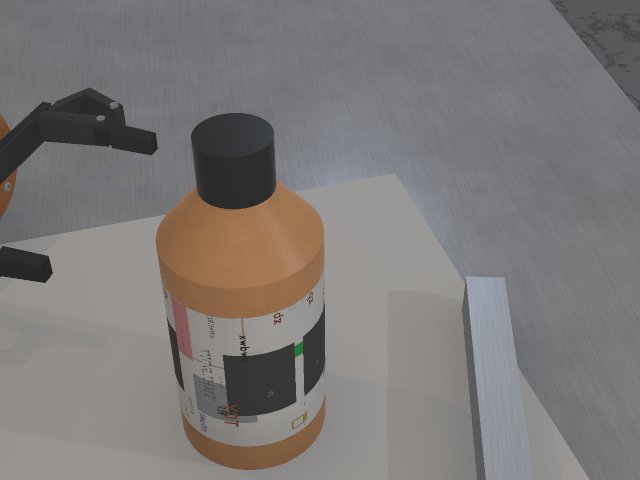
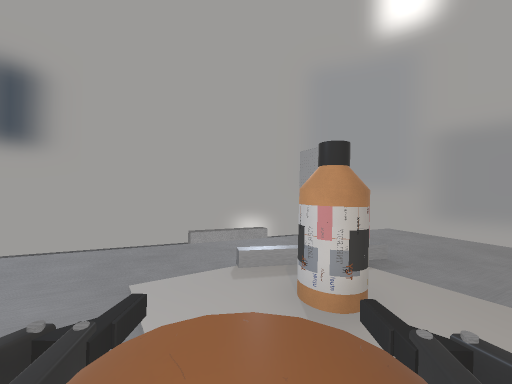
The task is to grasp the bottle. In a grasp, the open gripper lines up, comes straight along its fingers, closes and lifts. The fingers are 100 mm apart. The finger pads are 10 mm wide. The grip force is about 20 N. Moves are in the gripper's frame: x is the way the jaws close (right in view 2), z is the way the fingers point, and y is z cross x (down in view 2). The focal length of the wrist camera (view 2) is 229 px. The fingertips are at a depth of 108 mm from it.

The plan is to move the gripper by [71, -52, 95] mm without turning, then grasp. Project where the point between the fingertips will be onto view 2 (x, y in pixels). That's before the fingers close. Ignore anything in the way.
[336, 196]

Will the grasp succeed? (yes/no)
yes

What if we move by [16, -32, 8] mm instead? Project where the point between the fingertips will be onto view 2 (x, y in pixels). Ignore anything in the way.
[286, 235]

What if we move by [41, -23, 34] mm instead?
[321, 244]
